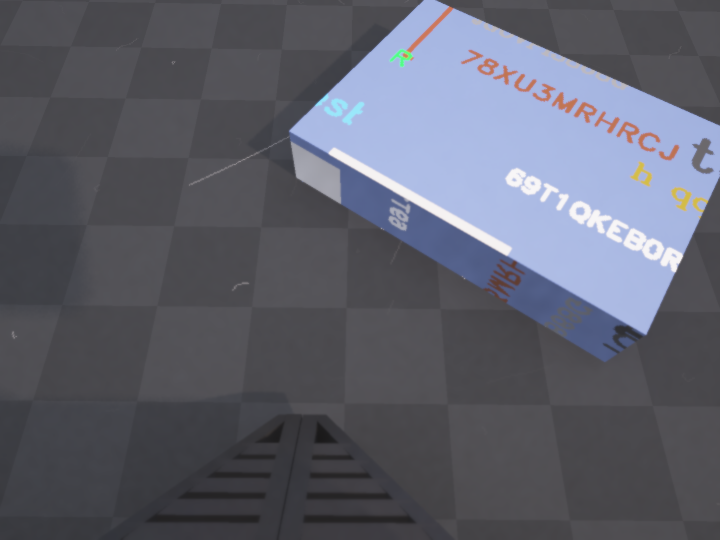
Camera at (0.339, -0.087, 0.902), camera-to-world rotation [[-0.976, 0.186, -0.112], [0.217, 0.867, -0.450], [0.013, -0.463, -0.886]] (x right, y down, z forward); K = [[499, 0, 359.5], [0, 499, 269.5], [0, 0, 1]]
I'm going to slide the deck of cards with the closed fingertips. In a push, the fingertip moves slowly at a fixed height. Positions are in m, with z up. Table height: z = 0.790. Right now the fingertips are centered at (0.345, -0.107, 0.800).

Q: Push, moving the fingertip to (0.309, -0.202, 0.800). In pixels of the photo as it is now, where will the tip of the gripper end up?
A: (369, 73)

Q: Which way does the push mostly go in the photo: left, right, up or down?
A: up

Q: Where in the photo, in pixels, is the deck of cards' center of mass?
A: (505, 157)

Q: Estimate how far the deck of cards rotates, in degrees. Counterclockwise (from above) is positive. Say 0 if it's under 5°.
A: -38
